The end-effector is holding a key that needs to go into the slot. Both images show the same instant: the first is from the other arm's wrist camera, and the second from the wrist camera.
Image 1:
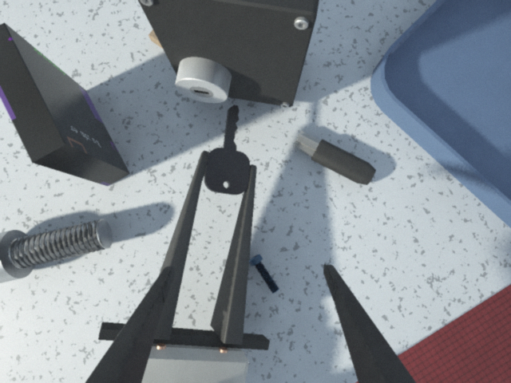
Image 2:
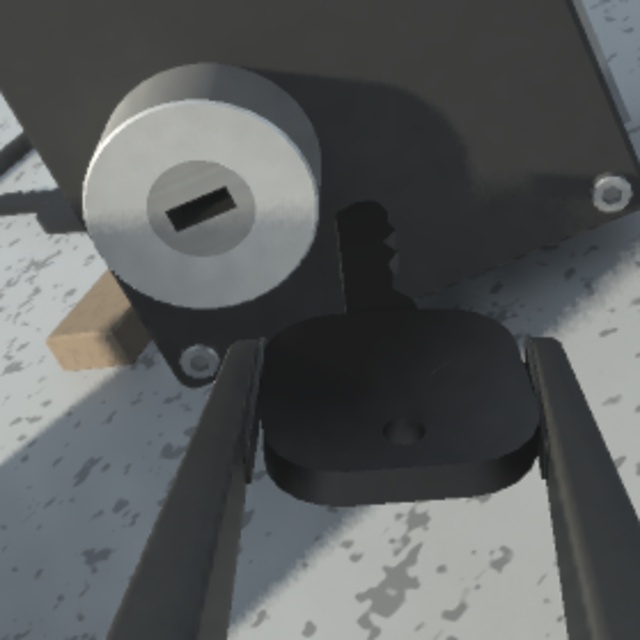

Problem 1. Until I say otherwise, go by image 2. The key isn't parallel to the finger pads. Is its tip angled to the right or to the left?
Left
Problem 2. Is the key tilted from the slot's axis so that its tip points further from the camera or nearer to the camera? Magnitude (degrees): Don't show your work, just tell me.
2° further
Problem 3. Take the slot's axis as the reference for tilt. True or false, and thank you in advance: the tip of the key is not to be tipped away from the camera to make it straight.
True
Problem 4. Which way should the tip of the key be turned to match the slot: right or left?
Right
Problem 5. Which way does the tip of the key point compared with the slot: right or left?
Left
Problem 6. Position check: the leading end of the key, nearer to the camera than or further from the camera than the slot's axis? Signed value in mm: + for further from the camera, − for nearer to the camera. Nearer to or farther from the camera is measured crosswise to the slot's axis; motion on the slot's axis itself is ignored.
-2.9
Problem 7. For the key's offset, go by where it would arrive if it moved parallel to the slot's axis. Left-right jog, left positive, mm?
21.4 mm
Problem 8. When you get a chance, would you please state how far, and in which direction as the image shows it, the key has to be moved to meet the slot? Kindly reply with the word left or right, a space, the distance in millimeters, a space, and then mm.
left 21.4 mm
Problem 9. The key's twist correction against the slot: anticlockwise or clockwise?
The twist correction is anticlockwise.
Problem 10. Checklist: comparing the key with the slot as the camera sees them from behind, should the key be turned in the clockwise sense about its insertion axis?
No
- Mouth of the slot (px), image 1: (201, 92)
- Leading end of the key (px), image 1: (235, 105)
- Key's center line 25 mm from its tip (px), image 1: (230, 145)
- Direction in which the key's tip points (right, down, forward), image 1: [0.11, -0.99, 0.12]
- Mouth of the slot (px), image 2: (201, 209)
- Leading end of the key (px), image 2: (366, 210)
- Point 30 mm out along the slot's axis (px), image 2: (170, 340)
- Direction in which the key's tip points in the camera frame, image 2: [-0.11, -0.34, 0.94]
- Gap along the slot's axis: 1.6 mm
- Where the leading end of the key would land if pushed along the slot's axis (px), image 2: (366, 204)
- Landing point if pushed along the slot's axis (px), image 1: (235, 103)
